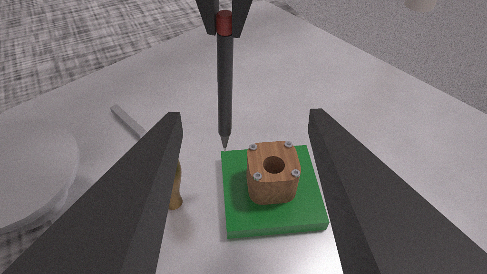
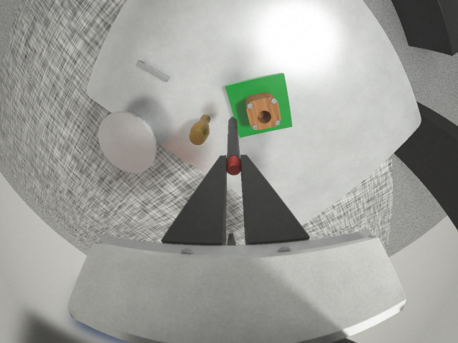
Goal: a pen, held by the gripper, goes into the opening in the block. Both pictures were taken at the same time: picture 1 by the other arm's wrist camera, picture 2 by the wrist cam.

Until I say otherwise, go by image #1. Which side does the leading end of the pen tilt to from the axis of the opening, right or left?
left

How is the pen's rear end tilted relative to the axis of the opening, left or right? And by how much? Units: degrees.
2° right

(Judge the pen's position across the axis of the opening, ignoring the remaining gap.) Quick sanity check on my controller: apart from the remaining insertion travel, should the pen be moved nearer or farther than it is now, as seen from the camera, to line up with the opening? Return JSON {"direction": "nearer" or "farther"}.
{"direction": "nearer"}

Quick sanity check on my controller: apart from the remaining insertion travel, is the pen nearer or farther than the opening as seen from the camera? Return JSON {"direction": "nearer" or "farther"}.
{"direction": "farther"}

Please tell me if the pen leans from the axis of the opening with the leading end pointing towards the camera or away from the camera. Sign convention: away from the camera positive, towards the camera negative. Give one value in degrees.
-1

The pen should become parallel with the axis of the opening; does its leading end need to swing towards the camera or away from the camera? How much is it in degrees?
1° away
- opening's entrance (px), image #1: (273, 164)
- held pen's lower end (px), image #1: (224, 151)
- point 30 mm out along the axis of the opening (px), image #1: (276, 139)
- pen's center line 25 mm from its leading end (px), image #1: (224, 129)
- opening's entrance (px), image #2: (264, 117)
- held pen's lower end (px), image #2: (232, 115)
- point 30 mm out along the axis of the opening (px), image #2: (267, 126)
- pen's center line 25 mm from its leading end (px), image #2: (232, 122)
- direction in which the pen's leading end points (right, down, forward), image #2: [-0.01, -0.57, 0.82]
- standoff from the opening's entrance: 5 mm
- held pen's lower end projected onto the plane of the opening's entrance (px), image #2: (232, 114)
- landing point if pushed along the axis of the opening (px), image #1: (225, 155)

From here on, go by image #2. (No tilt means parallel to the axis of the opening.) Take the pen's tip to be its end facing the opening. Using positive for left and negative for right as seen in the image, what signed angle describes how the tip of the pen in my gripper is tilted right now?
2°

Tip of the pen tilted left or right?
Left
